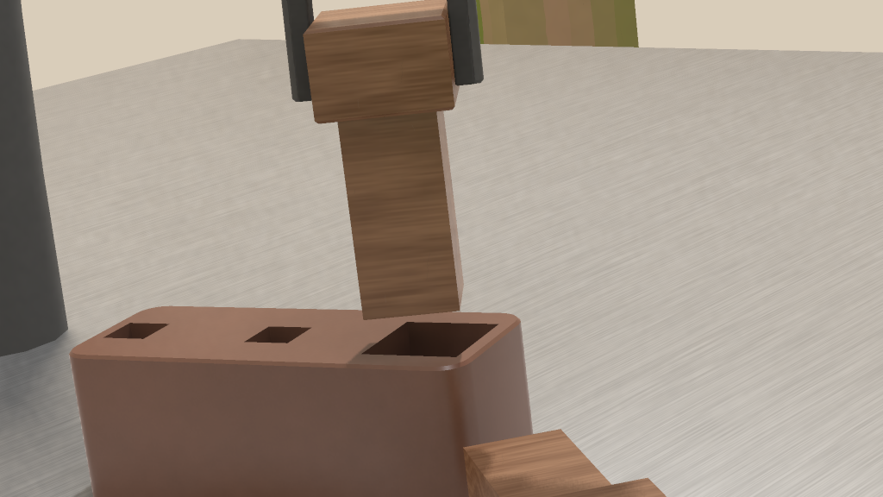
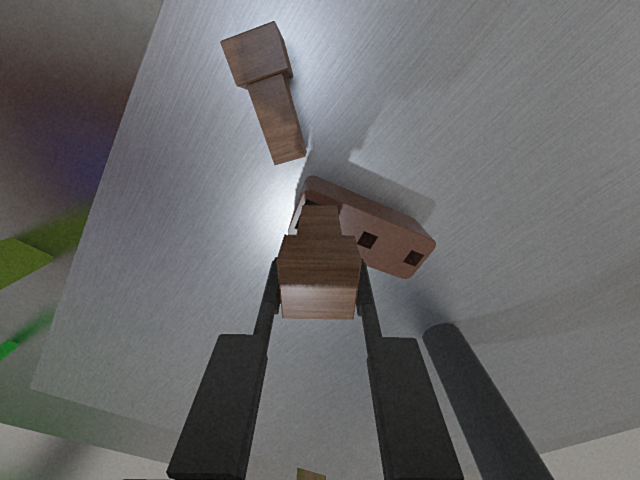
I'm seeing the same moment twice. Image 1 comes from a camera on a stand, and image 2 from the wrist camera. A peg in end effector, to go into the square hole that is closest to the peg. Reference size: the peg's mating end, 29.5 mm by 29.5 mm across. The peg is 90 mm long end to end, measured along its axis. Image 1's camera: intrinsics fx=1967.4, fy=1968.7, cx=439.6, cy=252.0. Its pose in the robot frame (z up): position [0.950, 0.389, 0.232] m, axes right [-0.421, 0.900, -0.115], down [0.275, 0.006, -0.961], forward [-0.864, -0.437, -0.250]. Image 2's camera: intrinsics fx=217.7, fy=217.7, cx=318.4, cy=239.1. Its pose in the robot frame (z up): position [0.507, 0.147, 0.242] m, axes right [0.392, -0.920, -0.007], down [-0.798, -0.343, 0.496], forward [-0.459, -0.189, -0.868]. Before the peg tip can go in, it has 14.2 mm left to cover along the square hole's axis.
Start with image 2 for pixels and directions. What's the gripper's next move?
Turn the peg 22° clockwise, as seen from its rear end. Shift the peg 0.29 cm to the left and 0.60 cm further from the camera. Then push it straight in.
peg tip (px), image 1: x=414, y=301
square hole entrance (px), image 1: x=430, y=338
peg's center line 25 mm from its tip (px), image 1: x=405, y=223
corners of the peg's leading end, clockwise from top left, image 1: x=371, y=293, x=463, y=284, x=460, y=310, x=363, y=320
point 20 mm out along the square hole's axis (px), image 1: x=423, y=277
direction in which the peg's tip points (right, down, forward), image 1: [0.12, 0.96, 0.25]
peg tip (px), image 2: x=319, y=221
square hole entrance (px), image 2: x=316, y=220
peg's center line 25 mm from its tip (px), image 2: x=319, y=234
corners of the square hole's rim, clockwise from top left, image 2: x=306, y=198, x=339, y=212, x=324, y=240, x=294, y=228
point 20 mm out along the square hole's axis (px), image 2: x=315, y=230
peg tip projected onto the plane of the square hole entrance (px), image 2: x=319, y=214
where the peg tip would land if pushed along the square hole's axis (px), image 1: x=420, y=345
